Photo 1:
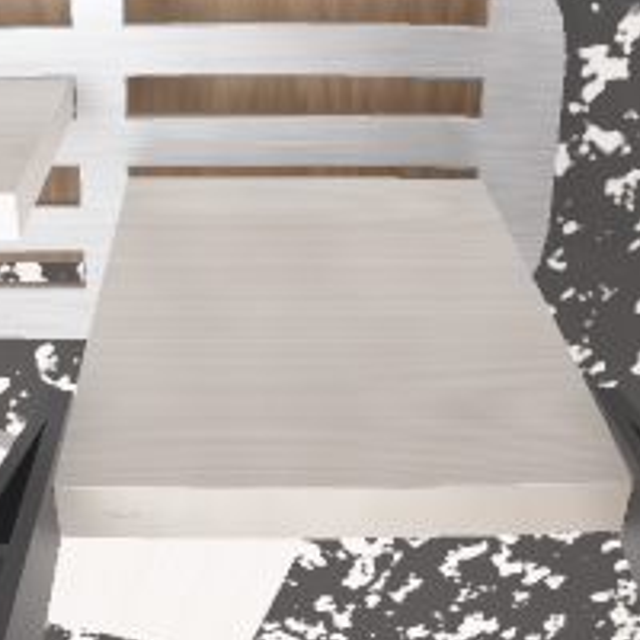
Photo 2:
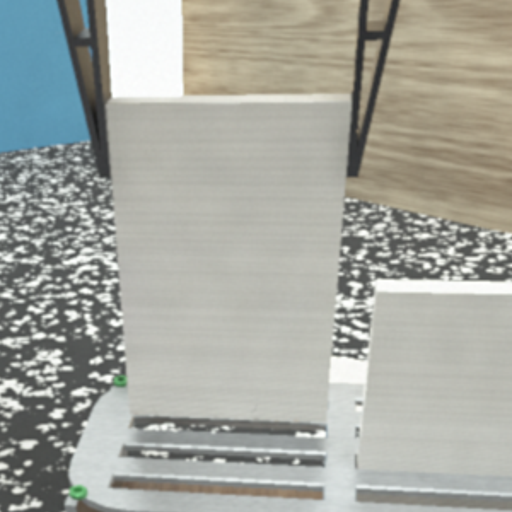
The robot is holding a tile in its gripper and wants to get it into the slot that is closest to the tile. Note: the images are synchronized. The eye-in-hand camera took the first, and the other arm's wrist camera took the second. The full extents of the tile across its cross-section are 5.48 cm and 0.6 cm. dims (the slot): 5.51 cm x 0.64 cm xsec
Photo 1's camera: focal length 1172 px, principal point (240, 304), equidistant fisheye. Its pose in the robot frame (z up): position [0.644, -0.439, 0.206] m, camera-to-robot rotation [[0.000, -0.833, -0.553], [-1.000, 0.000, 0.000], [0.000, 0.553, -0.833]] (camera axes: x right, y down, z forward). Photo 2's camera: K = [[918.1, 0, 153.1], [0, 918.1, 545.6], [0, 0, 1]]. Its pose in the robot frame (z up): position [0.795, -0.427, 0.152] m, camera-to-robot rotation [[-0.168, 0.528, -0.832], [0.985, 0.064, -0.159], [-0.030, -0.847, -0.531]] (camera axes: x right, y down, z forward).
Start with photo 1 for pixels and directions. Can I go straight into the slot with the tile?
Yes. It's lined up and straight, so push it straight in.
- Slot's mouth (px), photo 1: (304, 185)
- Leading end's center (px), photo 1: (305, 195)
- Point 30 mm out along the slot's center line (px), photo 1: (315, 264)
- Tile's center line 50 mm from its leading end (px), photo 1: (326, 351)
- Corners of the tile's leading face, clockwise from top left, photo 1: (128, 177), (480, 178), (477, 214), (129, 213)
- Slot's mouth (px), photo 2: (227, 426)
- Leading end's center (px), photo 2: (227, 413)
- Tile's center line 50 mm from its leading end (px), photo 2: (227, 236)
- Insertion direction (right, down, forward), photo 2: [0.05, 0.78, 0.63]
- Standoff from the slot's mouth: 4 mm
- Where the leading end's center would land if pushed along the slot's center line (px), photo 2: (227, 426)
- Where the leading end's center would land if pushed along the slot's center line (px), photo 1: (304, 185)
